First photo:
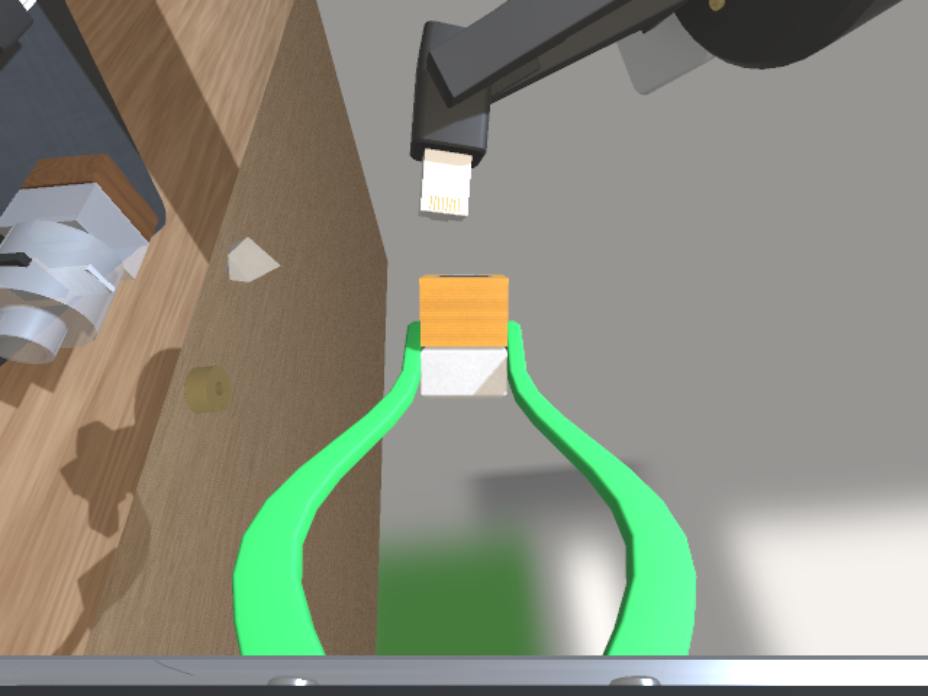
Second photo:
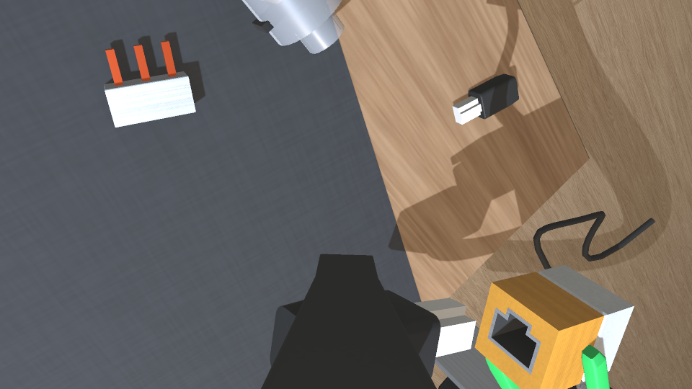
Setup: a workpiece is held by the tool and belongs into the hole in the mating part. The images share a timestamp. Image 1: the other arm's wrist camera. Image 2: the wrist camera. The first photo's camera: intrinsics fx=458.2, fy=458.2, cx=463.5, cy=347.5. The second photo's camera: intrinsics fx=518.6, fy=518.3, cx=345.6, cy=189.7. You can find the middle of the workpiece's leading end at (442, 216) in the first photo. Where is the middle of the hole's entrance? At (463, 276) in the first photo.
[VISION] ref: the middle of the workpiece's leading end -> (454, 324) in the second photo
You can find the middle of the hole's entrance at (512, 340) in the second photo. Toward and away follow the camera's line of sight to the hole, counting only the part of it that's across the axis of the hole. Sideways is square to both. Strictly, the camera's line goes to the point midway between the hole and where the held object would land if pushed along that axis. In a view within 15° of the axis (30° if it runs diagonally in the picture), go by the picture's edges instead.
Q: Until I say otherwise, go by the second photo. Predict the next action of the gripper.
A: Swing the workpiece's back end 3° toward the bottom of the picture and 10° to the far side, pivoting on its leading end. Turn it 11° clockwise, as seen from its back end. Shift the workpiece 7.1 mm toward the bottom of the picture and 0.5 mm to the near side. Then push it straight in.
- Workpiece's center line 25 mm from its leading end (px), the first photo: (450, 115)
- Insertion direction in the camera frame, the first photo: [0.00, 0.98, 0.20]
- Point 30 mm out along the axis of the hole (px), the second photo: (412, 372)
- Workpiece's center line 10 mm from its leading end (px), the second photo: (423, 330)
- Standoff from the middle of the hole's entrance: 14.8 mm
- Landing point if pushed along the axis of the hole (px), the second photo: (500, 311)
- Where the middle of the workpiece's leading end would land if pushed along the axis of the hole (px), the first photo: (442, 275)
